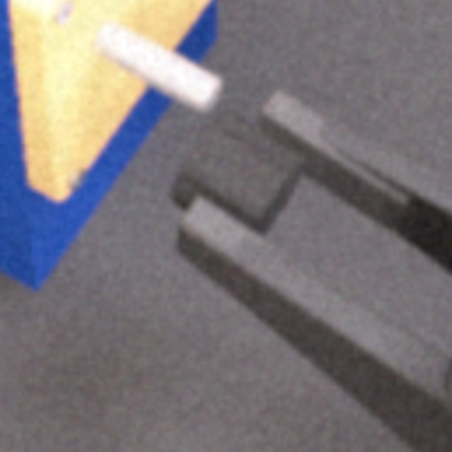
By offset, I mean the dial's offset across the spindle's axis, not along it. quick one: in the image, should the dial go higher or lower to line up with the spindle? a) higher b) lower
a
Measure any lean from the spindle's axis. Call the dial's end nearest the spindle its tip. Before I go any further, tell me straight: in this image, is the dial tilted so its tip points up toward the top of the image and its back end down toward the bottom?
Yes
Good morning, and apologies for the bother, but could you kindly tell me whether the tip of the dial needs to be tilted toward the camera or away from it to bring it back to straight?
Away
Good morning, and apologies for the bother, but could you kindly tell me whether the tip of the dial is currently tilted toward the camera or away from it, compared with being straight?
Toward
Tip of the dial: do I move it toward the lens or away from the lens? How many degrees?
Away from the lens, 4°
